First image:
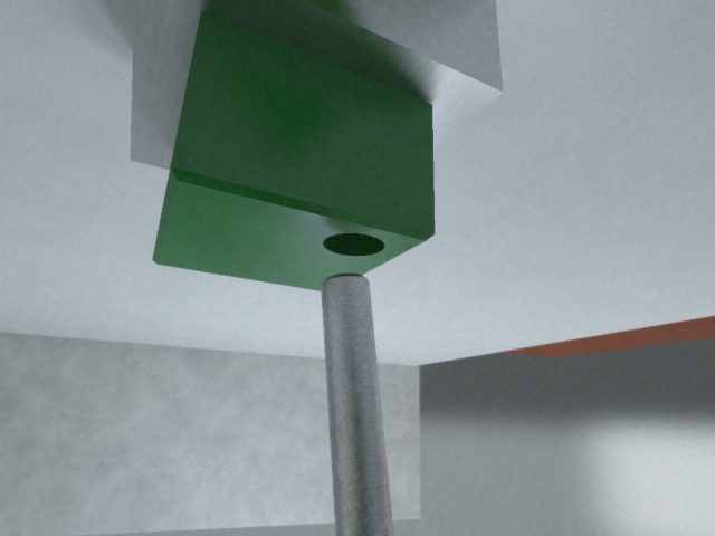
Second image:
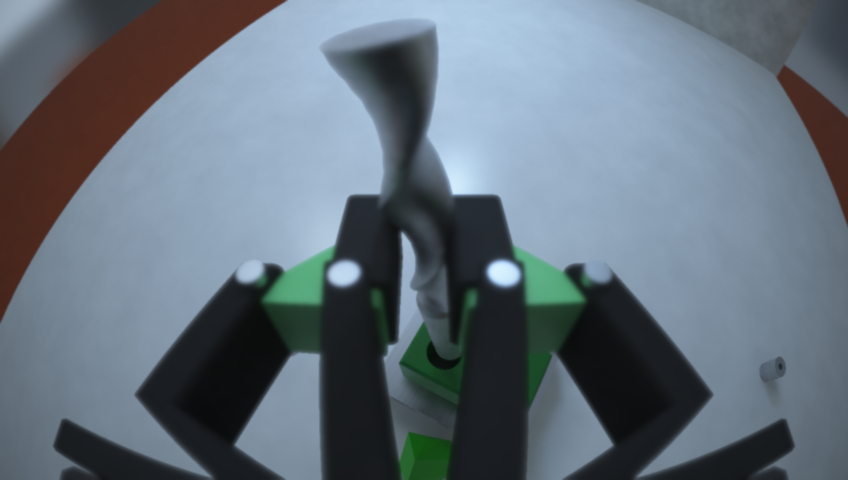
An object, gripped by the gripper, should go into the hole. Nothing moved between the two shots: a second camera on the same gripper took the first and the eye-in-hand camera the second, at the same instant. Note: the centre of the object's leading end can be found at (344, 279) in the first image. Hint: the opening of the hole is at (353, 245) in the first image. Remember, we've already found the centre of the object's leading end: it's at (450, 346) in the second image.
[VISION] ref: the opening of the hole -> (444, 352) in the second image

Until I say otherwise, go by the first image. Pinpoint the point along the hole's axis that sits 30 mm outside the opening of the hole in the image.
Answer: (348, 364)
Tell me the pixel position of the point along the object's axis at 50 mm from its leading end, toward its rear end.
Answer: (362, 499)
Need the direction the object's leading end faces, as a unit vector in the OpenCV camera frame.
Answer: [-0.08, -0.94, 0.32]
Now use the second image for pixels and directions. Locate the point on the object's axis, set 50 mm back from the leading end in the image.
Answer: (440, 306)
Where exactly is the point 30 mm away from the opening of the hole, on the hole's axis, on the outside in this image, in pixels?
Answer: (449, 334)
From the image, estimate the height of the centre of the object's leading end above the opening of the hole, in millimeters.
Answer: 8.9 mm
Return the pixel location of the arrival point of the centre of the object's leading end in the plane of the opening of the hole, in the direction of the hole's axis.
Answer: (448, 350)
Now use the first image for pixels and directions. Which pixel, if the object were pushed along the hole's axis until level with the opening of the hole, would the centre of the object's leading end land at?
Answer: (346, 245)
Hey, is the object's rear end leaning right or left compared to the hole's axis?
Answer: right
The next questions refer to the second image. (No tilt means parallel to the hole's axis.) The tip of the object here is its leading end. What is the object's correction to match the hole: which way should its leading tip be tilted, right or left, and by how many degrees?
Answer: Left, 7.0 degrees
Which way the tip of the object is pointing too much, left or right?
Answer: It points too much to the right.
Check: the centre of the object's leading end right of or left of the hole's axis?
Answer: right
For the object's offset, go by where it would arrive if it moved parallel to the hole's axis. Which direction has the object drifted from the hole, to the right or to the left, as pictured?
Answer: It has drifted to the right.
